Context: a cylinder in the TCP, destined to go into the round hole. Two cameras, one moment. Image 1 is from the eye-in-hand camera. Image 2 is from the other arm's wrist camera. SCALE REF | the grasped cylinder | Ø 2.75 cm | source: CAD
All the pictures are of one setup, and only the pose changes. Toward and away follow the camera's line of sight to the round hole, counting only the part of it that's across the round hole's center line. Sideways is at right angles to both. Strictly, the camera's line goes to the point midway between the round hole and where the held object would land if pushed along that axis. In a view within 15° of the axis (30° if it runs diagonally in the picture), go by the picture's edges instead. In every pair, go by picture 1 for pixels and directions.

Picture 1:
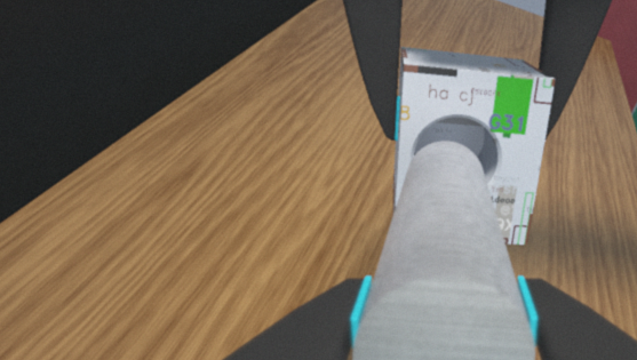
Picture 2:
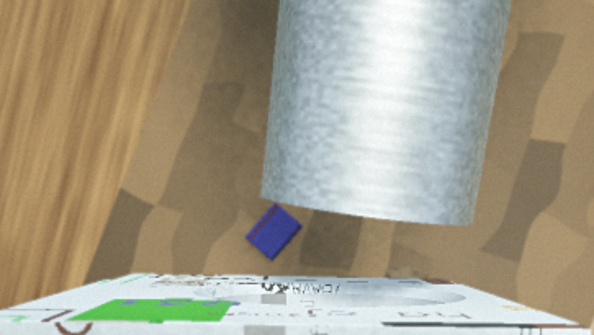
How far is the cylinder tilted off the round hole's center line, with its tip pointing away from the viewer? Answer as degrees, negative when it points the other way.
7

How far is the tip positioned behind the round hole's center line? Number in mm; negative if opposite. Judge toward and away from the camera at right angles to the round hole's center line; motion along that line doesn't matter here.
2.1

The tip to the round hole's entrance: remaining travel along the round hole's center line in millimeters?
10.6 mm

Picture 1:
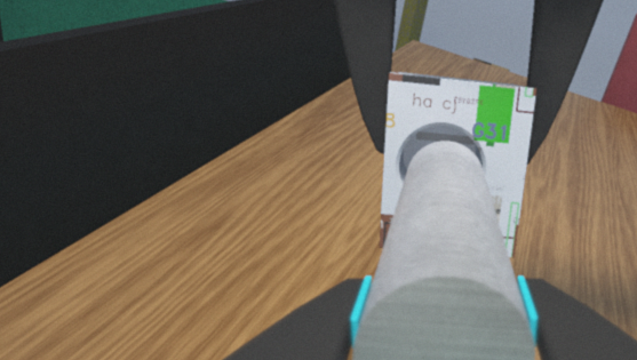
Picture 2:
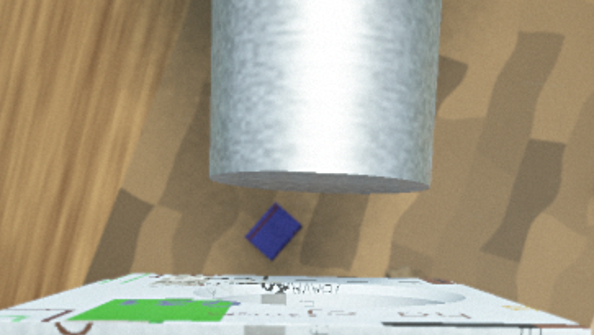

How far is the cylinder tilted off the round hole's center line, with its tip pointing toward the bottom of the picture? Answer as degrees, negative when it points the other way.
-2

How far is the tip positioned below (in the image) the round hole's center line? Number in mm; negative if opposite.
1.8

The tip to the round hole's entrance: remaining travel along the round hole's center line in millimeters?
13.5 mm

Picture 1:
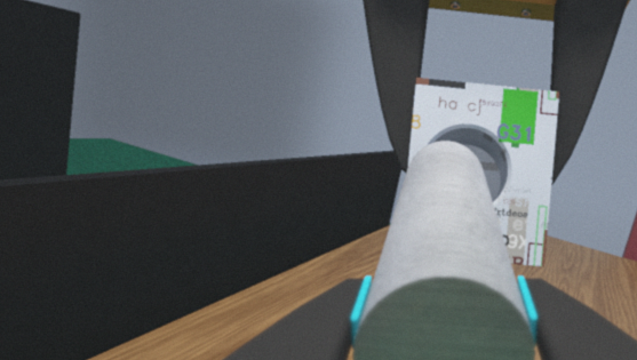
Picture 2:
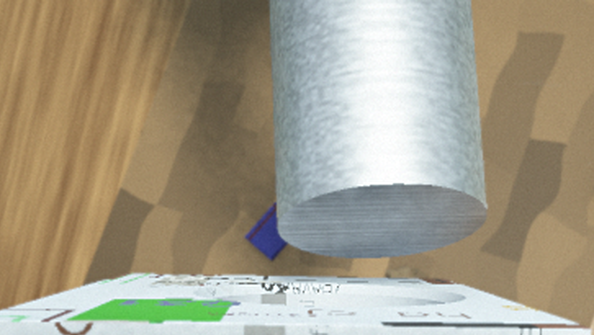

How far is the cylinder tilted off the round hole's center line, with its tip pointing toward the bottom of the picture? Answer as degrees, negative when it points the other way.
-20

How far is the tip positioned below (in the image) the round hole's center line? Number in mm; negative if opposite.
5.0

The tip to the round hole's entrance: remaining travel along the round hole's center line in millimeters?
8.5 mm

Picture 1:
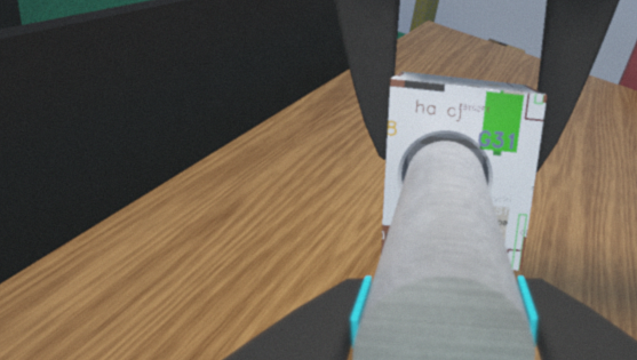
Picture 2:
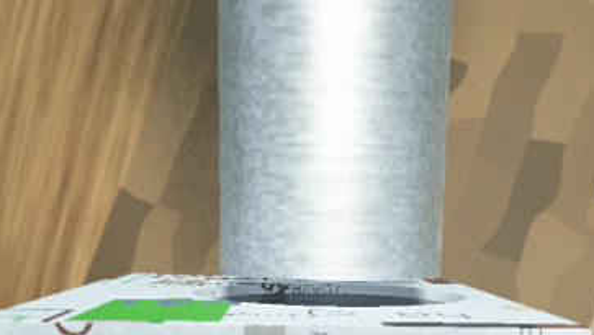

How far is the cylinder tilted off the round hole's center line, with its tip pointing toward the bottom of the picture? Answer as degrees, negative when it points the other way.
0

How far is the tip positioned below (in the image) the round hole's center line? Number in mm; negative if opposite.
0.0

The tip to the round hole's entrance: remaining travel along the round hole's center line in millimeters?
2.5 mm

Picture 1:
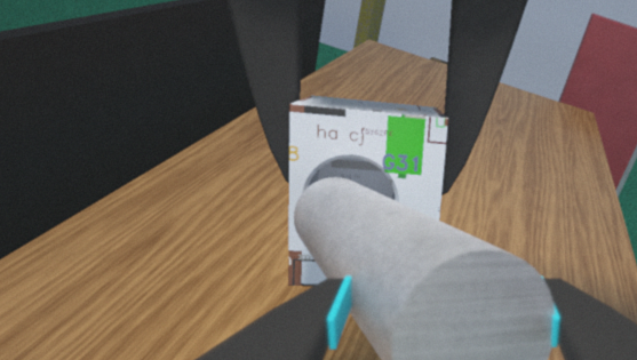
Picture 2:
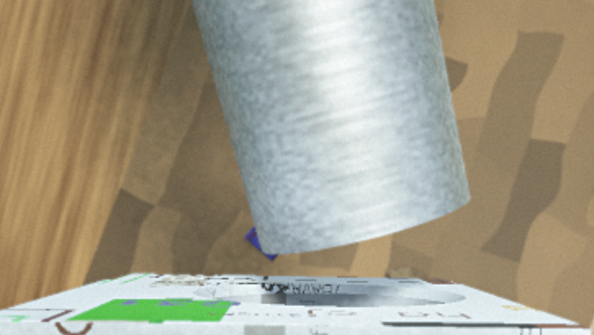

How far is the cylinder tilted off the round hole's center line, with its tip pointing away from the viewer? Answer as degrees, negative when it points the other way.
11

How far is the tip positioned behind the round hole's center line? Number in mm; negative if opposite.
4.6

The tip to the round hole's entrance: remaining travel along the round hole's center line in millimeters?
8.9 mm
